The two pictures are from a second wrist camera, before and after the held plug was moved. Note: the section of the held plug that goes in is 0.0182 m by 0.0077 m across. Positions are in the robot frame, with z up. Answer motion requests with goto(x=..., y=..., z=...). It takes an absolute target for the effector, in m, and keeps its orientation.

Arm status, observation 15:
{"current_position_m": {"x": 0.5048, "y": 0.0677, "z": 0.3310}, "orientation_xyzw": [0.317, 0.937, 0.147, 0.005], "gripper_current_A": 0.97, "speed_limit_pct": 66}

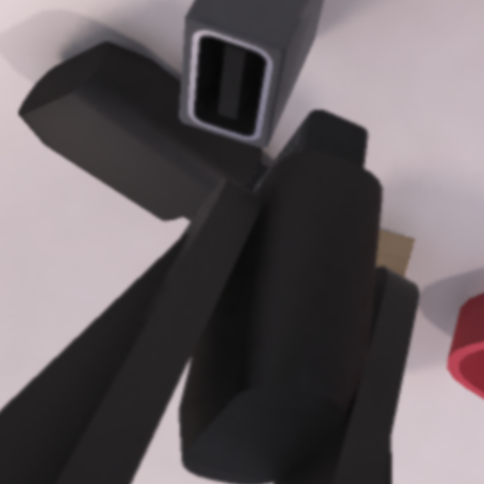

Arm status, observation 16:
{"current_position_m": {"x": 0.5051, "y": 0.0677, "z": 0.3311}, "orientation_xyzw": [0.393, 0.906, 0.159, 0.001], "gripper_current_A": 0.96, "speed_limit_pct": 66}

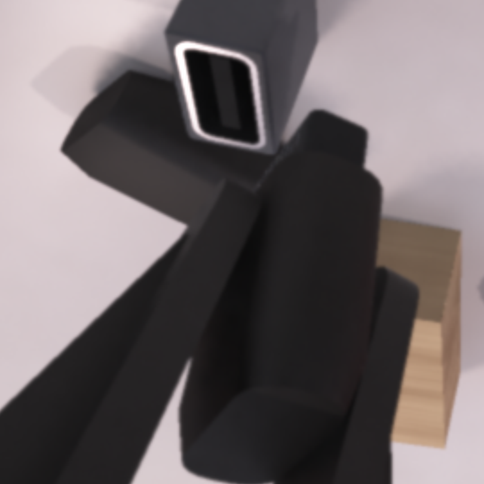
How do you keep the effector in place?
goto(x=0.5051, y=0.0677, z=0.3311)
